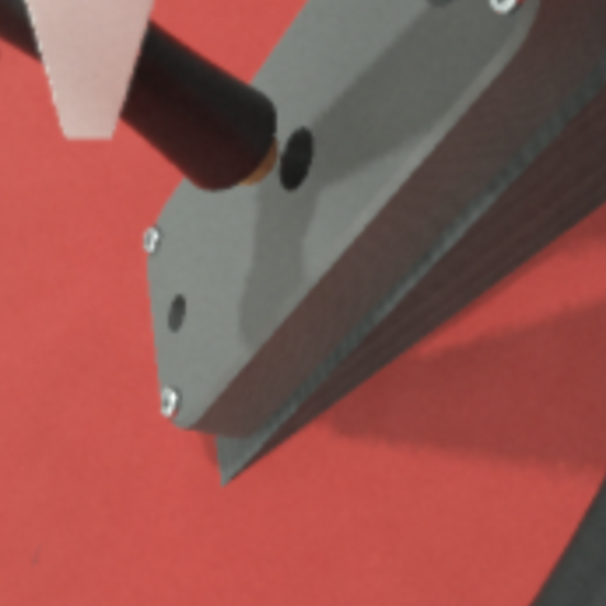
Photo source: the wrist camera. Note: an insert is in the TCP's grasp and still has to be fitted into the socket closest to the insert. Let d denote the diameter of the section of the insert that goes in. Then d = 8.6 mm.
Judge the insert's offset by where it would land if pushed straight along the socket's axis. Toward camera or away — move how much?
3.2 mm away from the camera.

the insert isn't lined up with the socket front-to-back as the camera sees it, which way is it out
forward, toward the camera

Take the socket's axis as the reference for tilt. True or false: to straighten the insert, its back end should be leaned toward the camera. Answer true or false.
false

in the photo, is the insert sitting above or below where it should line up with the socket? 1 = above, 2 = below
2

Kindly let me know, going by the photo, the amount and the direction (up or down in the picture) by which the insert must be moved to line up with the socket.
Up, 1.4 mm

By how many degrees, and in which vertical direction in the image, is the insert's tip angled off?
16.2° down
